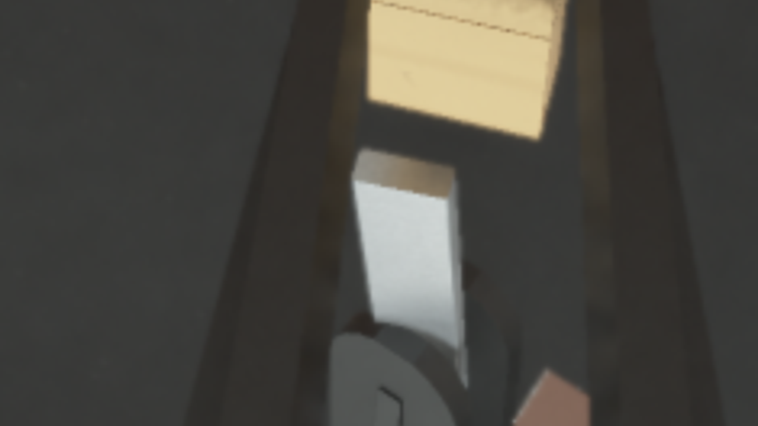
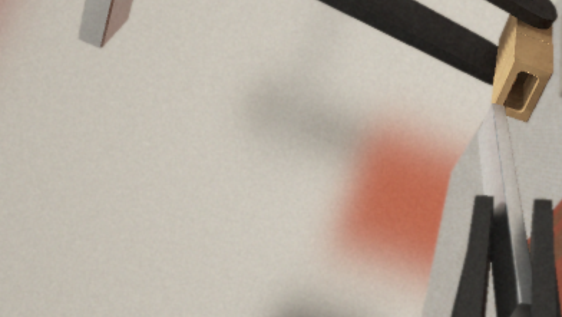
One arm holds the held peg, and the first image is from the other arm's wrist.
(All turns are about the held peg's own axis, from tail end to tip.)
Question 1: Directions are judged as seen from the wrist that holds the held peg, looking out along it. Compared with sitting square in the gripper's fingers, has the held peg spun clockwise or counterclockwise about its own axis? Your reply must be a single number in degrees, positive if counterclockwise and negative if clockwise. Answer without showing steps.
-20.3
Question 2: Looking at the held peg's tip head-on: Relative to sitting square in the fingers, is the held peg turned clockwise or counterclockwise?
Counterclockwise
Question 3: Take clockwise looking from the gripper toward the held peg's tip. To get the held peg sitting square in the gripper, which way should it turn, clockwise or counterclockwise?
Counterclockwise
